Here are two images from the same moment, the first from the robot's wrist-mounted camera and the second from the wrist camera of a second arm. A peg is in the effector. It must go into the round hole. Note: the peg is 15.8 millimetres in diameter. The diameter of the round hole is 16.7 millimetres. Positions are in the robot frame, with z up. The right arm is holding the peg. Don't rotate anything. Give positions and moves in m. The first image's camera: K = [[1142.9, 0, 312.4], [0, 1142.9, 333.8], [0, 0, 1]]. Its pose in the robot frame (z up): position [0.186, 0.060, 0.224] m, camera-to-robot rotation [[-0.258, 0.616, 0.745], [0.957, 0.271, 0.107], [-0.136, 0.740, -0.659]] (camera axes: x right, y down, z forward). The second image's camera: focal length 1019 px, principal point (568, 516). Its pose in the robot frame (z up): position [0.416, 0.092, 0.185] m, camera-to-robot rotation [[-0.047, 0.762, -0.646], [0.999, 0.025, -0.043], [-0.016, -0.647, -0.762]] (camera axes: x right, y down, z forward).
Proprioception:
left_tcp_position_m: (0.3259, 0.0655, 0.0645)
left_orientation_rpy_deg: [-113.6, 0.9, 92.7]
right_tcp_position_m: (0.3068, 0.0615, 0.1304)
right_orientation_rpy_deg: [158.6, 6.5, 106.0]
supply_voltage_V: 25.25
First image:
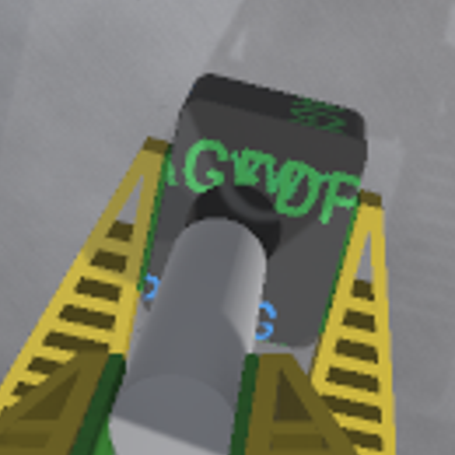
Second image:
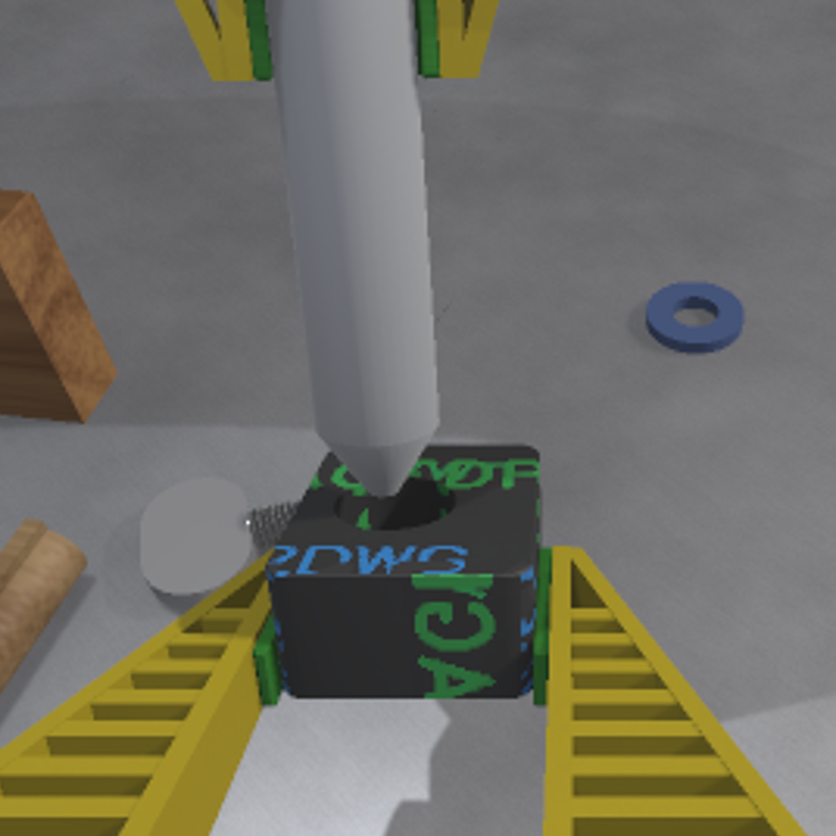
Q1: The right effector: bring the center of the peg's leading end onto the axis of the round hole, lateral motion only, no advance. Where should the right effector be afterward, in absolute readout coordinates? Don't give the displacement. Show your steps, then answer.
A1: Now at (0.3068, 0.0615, 0.1304)
Move by (-0.0018, 0.0010, -0.0008)
x: 0.3068 - 0.0018 = 0.3050
y: 0.0615 + 0.0010 = 0.0625
z: 0.1304 - 0.0008 = 0.1296
=> (0.3050, 0.0625, 0.1296)
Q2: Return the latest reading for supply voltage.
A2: 25.25 V
